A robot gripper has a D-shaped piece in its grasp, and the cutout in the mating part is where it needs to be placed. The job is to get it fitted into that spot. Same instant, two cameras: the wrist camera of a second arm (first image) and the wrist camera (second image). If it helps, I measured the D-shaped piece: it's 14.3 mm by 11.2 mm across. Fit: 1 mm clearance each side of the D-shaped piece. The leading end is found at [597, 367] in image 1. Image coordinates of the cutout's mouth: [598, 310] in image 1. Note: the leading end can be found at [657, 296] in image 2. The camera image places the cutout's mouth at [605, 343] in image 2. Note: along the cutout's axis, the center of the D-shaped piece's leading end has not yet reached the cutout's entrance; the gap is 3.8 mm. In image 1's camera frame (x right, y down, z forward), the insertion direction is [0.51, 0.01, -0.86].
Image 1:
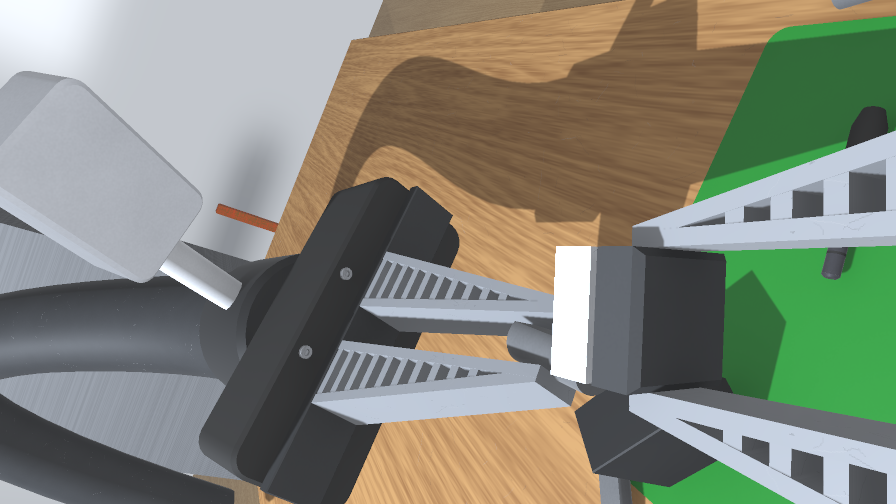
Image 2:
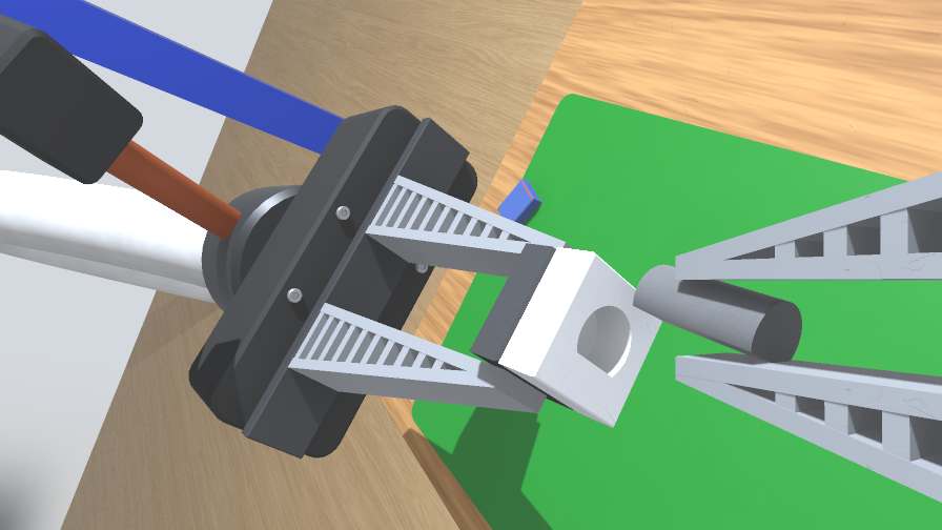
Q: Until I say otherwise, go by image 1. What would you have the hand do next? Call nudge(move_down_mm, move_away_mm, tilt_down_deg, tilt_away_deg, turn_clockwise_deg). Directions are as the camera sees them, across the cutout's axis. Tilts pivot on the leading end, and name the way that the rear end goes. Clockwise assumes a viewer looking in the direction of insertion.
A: nudge(-13.5, -6.4, 7, 1, 10)
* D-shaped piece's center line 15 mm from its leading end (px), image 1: [557, 350]
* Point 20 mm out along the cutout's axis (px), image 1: [543, 303]
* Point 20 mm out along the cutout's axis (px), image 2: [684, 367]
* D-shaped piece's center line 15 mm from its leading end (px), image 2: [715, 317]
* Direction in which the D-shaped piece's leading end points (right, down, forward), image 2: [-0.50, -0.23, 0.83]
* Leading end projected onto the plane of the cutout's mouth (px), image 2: [643, 294]
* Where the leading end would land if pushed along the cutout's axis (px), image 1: [608, 370]
